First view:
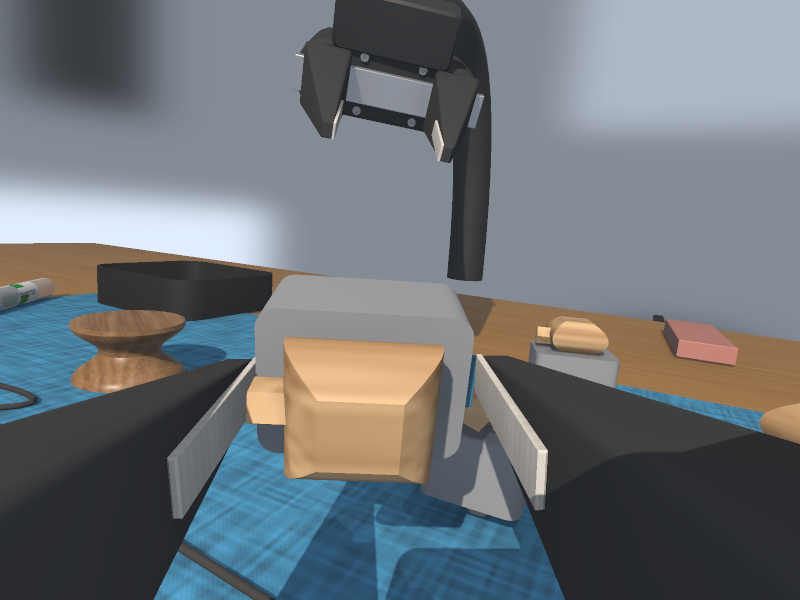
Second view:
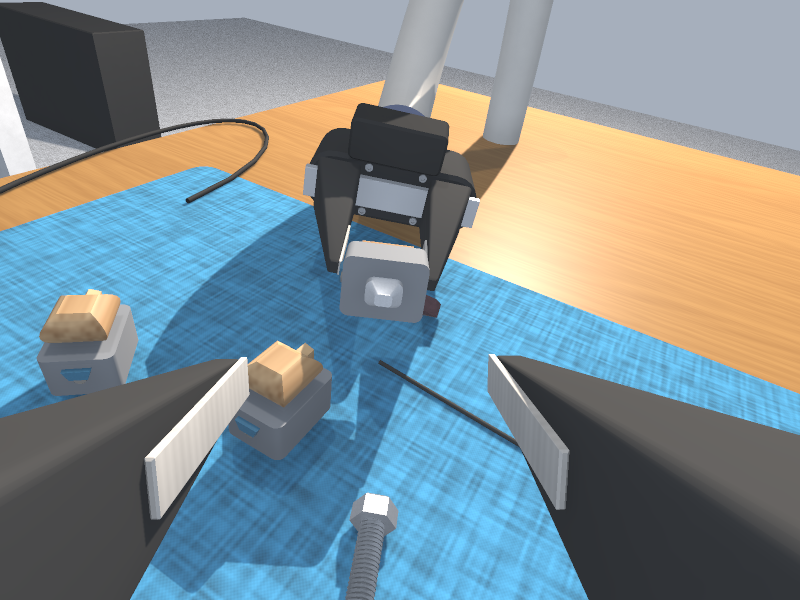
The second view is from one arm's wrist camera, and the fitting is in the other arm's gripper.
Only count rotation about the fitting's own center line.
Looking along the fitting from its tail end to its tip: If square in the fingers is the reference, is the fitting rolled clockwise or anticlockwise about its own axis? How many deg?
4° clockwise
